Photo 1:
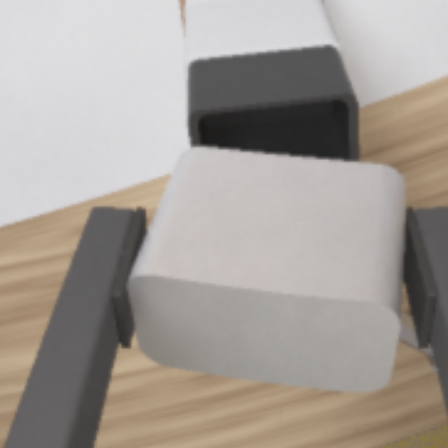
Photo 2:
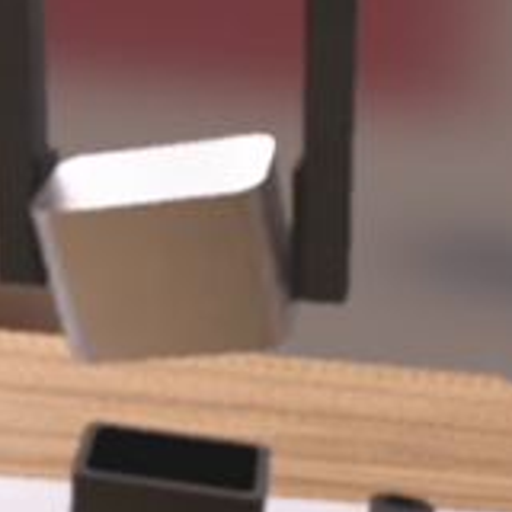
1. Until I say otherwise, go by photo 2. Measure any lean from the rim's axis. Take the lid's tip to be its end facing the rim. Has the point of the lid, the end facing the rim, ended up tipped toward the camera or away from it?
Away from it
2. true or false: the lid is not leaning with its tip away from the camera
false
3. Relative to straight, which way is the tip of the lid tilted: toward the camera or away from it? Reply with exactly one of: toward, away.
away
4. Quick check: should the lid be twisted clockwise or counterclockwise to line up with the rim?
counterclockwise
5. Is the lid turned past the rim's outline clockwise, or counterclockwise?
clockwise
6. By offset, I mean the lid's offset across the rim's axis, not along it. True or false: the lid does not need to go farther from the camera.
True
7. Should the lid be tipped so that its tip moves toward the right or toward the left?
Its tip should move toward the left.
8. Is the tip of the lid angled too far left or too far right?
Too far right
